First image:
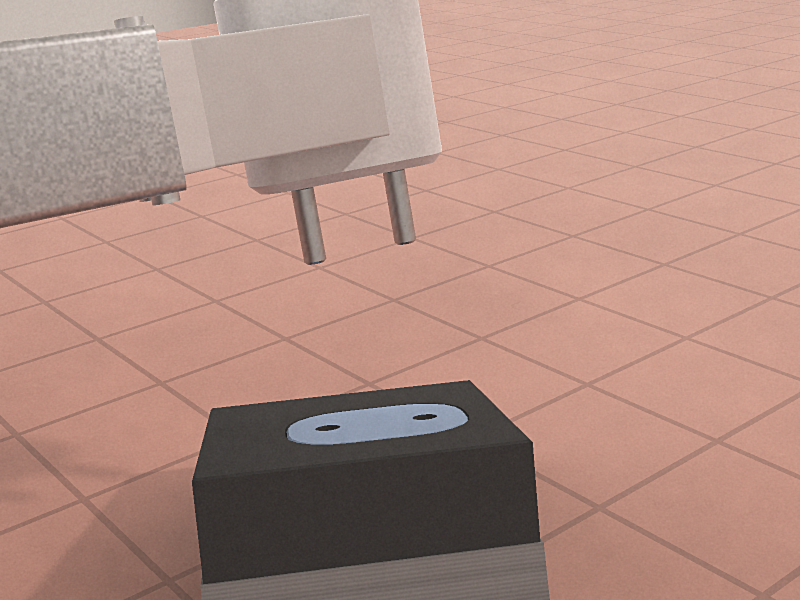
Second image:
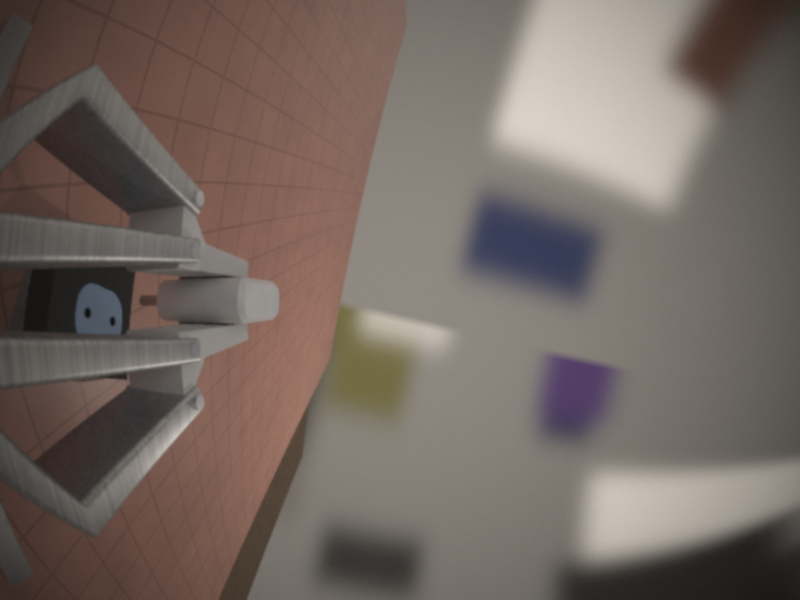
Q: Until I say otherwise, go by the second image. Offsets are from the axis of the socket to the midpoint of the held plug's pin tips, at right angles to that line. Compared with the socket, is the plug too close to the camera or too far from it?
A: Too far
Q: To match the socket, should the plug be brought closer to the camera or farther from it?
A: Closer
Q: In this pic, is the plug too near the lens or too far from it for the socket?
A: Too far
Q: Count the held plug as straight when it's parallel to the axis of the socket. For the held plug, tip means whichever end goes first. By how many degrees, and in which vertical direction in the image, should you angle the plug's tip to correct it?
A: 2° down
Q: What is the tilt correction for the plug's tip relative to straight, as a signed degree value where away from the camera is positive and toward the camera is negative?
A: -6°
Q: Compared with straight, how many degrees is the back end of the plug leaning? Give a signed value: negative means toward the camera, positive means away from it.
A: -6°
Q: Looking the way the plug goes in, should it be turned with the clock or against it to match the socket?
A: With it
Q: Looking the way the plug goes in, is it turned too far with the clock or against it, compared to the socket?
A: Against it
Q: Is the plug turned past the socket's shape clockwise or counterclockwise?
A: counterclockwise
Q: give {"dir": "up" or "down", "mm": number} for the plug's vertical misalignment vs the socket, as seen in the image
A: {"dir": "up", "mm": 6.3}
